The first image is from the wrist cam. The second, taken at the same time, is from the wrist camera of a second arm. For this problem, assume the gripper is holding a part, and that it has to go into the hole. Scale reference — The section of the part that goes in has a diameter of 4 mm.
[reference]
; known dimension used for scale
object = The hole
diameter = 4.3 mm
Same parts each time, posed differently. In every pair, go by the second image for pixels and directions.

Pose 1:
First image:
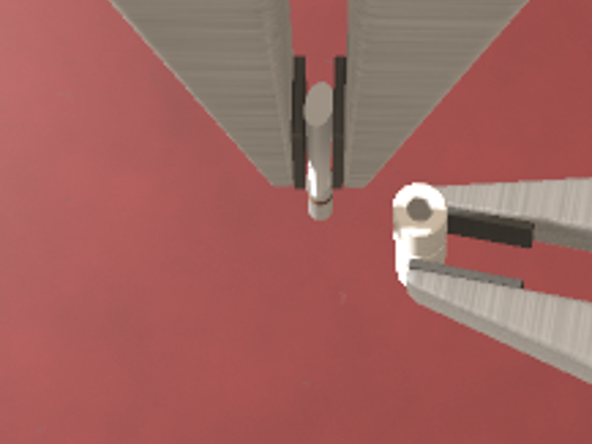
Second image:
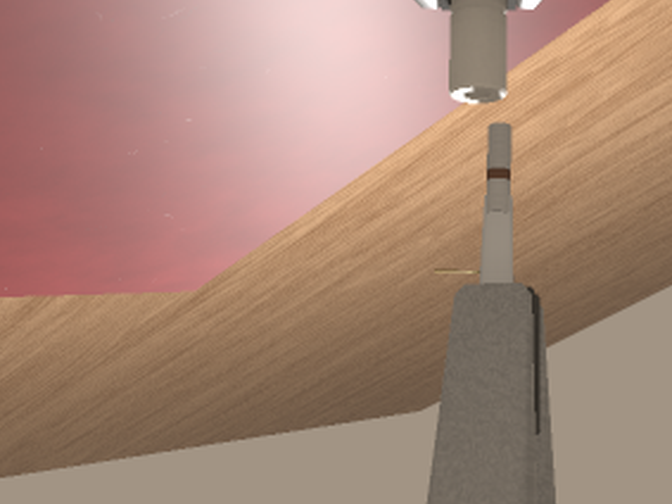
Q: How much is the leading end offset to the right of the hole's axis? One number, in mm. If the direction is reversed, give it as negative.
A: 3.6
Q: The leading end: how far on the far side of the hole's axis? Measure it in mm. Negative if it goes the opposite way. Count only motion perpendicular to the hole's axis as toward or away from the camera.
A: 16.0
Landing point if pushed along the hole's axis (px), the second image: (499, 124)

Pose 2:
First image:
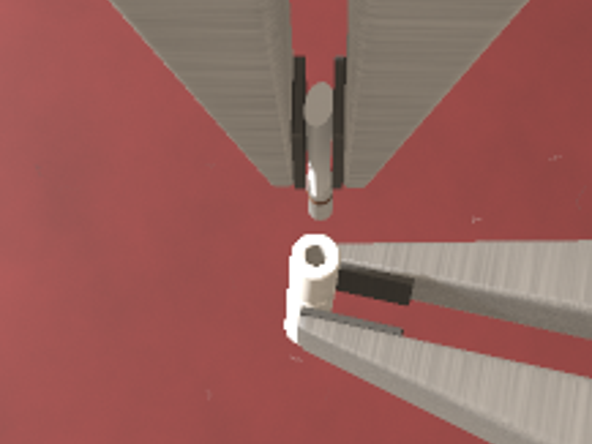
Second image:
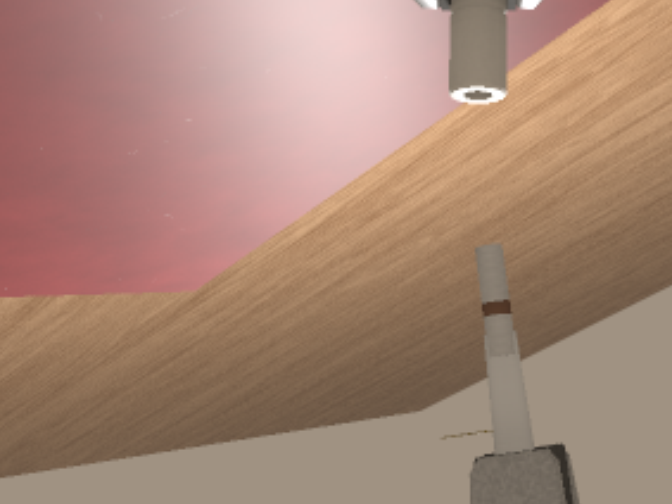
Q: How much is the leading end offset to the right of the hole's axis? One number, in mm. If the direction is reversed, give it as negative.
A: 1.7
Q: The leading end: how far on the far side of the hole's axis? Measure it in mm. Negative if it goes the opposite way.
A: 0.1
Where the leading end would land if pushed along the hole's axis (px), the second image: (488, 95)

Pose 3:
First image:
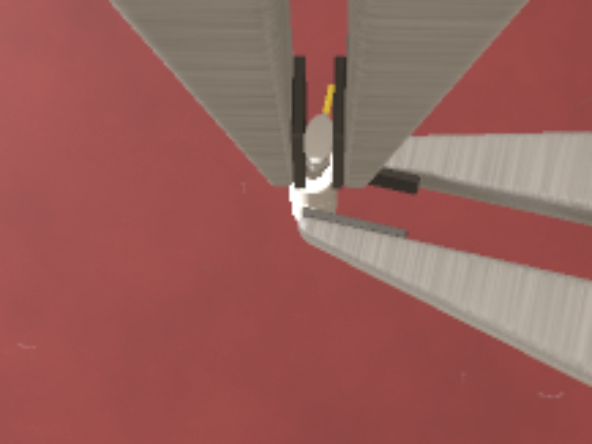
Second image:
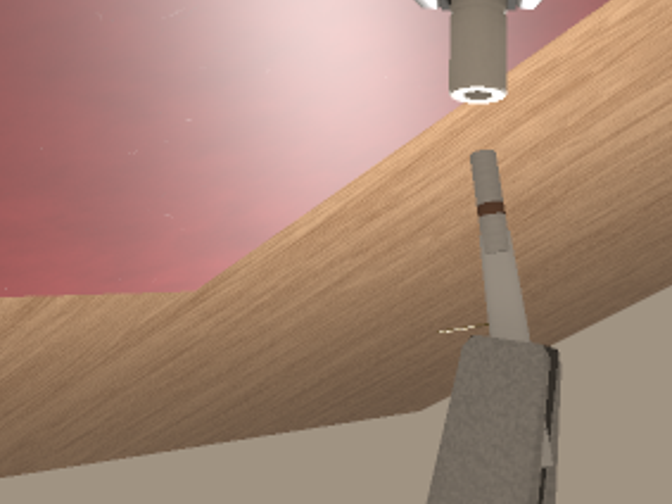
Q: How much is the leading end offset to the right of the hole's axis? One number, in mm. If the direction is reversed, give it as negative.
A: 0.8
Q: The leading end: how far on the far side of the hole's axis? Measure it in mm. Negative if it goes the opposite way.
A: -1.2
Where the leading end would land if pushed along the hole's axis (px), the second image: (483, 93)

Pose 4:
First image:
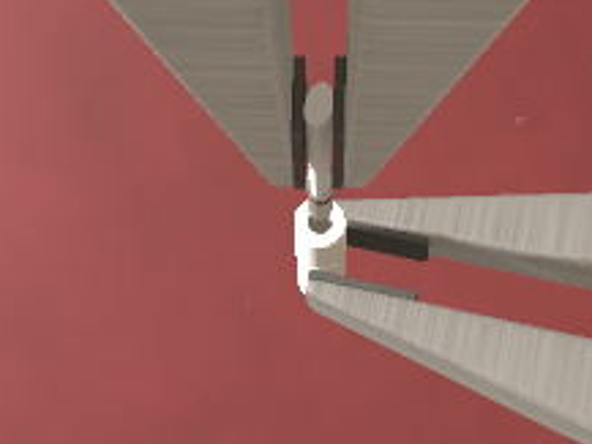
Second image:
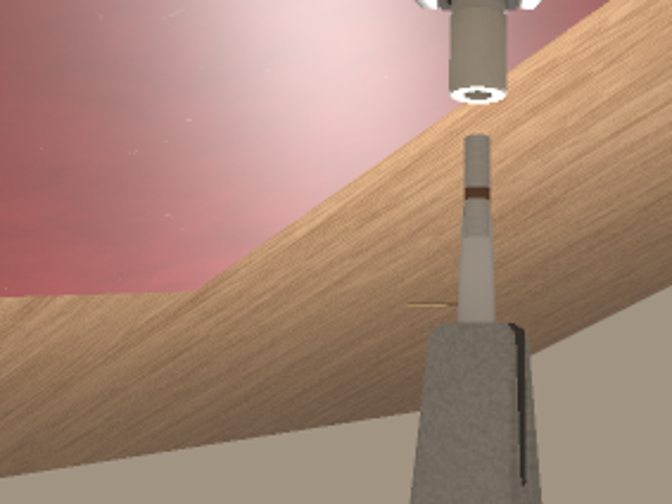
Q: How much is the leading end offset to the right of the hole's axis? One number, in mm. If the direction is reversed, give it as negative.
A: 0.0
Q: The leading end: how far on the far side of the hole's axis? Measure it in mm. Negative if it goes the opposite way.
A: 0.0
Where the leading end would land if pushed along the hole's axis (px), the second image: (477, 95)

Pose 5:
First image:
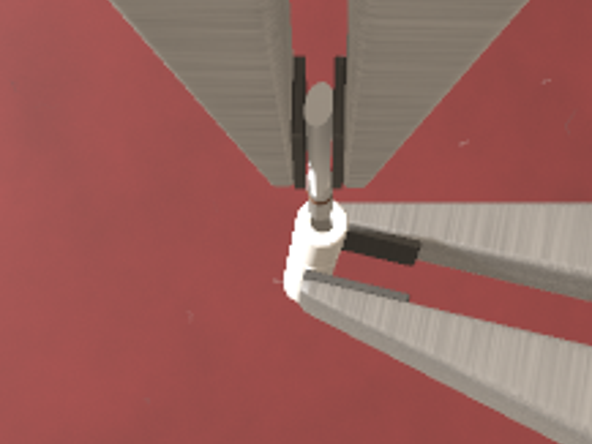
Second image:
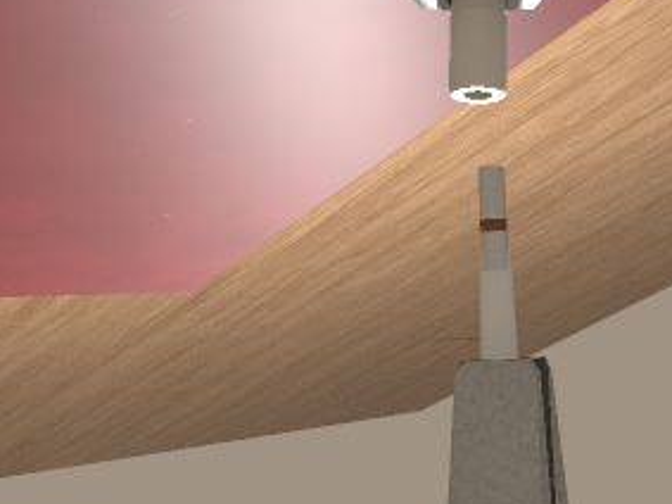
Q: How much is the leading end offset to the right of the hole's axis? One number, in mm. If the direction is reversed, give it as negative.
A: 2.1
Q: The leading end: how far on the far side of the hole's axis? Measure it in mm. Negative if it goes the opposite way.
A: 1.0
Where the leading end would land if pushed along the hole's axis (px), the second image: (491, 97)

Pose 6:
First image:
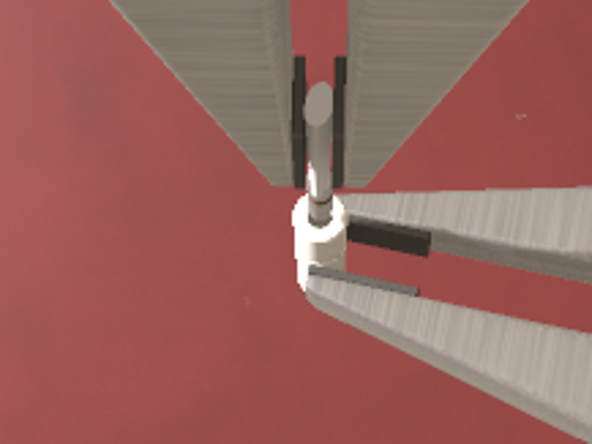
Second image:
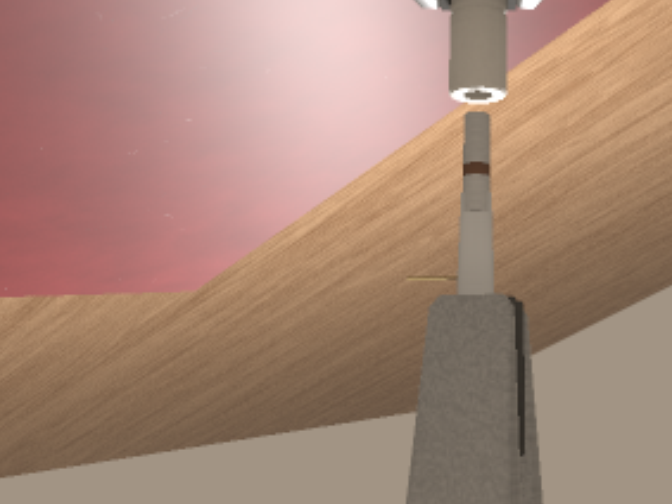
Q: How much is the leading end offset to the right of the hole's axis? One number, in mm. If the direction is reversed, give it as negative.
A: -0.1
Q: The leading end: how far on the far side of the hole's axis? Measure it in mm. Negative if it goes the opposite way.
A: 0.0
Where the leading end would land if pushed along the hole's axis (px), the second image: (477, 95)
